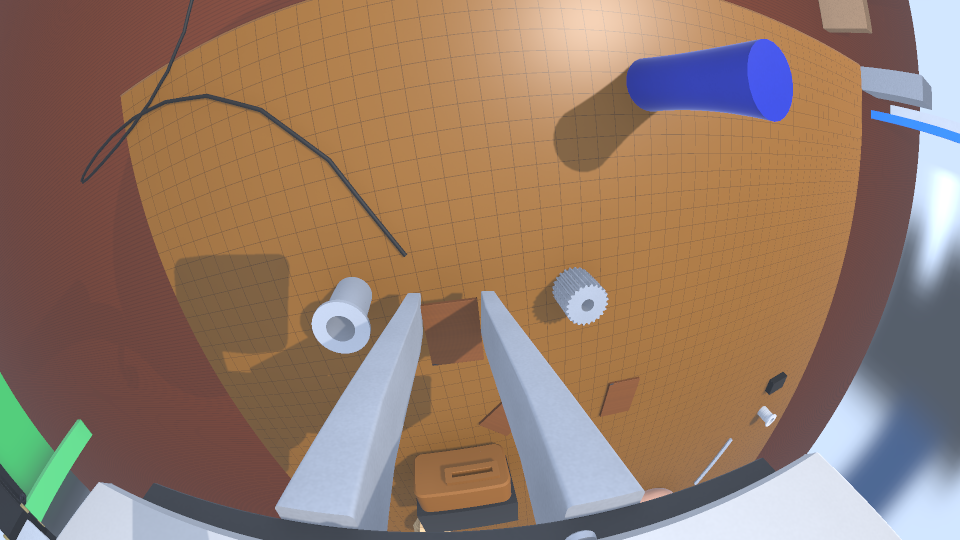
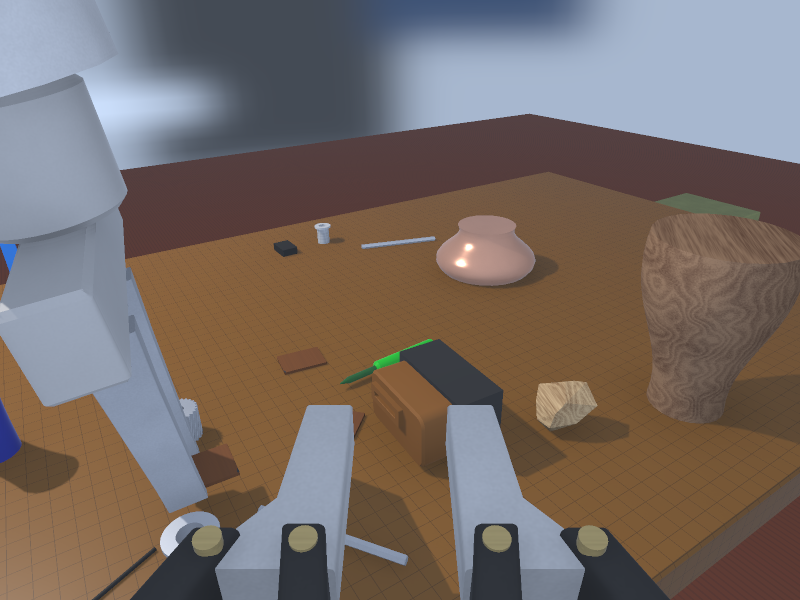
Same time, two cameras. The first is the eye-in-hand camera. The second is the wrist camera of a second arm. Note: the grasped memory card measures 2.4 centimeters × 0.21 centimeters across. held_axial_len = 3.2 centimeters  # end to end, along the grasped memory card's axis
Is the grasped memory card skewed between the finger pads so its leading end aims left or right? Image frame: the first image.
right
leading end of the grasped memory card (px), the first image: [458, 361]
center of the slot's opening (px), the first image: [471, 472]
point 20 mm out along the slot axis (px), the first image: [468, 454]
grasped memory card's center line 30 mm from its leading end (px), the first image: [449, 305]
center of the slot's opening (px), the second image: [384, 404]
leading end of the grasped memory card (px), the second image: [233, 458]
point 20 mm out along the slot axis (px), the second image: [353, 415]
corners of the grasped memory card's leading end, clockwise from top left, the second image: [227, 443], [239, 471], [240, 474], [227, 446]
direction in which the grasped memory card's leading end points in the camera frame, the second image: [0.87, -0.24, 0.44]
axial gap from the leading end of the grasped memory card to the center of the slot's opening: 89.4 mm
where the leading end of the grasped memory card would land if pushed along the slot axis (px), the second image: [381, 404]
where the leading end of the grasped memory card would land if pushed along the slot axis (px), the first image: [477, 468]

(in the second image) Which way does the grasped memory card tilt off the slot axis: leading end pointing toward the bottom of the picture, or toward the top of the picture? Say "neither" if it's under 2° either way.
neither
